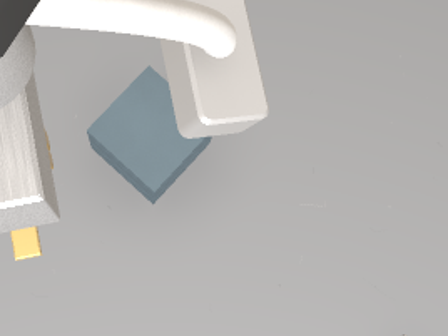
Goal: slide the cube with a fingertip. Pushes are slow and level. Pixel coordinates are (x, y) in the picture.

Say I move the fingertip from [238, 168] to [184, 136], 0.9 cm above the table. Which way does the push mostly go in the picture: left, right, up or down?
left

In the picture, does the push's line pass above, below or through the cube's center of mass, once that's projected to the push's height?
Above it

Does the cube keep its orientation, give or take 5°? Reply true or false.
false
